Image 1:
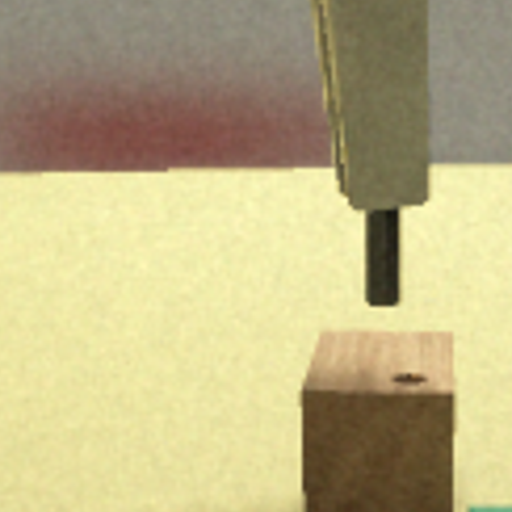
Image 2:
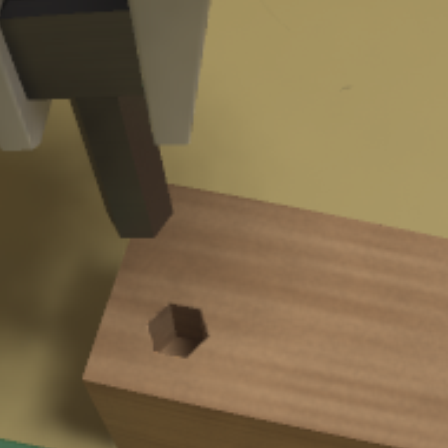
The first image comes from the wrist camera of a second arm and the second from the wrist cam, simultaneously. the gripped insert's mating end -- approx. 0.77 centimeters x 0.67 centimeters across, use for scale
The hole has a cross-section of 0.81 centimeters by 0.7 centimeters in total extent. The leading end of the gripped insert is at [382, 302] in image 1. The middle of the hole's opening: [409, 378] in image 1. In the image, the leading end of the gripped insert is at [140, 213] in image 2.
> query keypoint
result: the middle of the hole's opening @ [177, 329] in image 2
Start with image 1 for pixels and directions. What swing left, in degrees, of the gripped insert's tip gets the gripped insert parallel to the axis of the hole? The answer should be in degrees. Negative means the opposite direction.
-1

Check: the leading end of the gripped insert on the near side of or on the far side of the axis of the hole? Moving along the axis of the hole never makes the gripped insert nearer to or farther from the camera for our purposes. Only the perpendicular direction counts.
Near side

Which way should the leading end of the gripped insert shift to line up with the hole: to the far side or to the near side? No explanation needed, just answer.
Far side

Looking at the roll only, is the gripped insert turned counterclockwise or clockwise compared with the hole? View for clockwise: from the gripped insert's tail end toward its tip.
Counterclockwise

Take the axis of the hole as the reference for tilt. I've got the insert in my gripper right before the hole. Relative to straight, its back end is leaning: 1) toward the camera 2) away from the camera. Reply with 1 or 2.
1

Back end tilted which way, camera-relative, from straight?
Toward the camera.
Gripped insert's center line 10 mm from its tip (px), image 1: [382, 253]
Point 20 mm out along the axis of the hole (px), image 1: [410, 284]
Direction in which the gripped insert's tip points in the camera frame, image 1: [-0.04, 0.92, 0.40]
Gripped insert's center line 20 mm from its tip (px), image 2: [108, 97]
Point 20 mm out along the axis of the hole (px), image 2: [162, 248]
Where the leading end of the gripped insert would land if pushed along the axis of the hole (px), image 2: [155, 285]
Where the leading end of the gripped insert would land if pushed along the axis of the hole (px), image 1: [382, 384]

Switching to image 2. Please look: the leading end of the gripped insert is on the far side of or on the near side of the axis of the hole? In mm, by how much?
6.9 mm to the far side
